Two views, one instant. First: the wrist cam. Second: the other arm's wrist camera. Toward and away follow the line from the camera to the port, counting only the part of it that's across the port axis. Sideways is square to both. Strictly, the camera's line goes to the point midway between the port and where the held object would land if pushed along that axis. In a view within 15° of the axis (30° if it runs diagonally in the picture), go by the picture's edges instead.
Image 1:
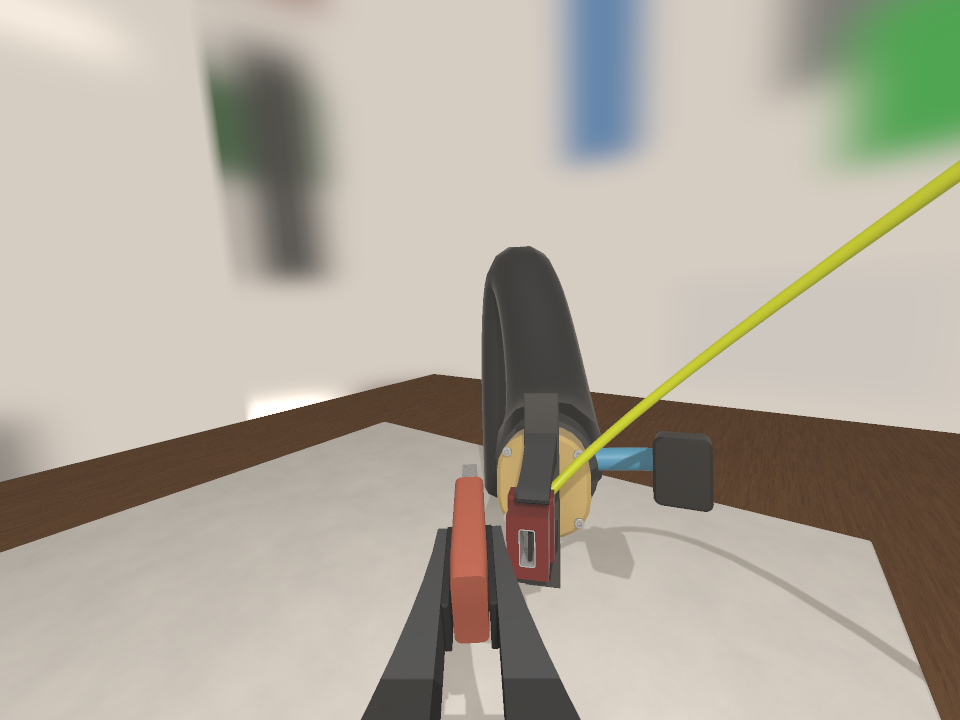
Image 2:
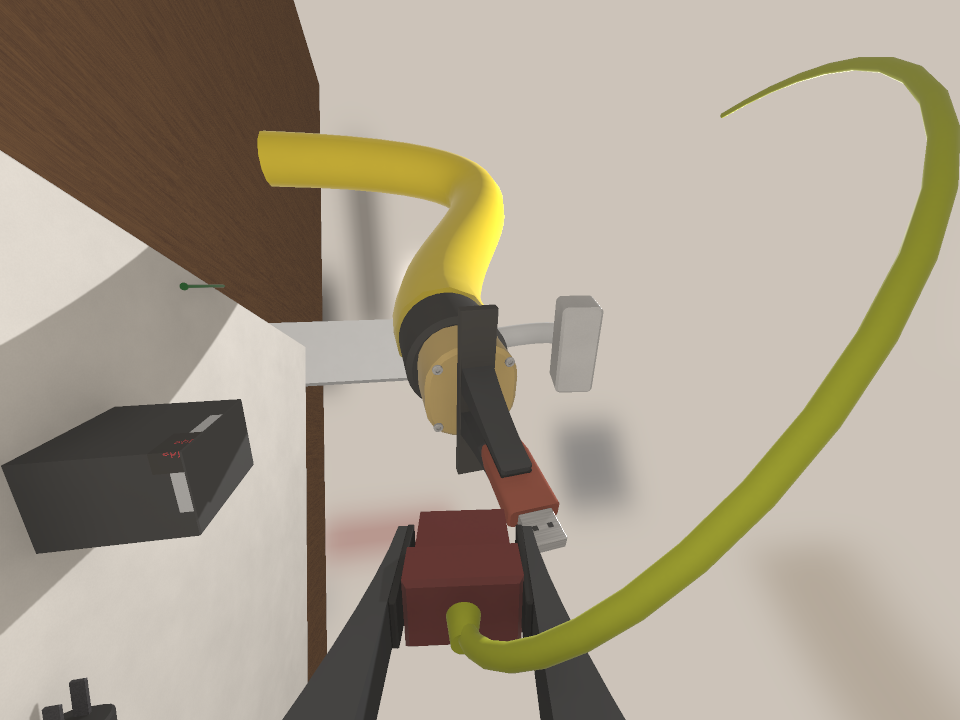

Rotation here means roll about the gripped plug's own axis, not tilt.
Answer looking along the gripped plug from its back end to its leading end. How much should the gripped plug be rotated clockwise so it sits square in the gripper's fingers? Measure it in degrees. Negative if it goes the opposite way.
0.0
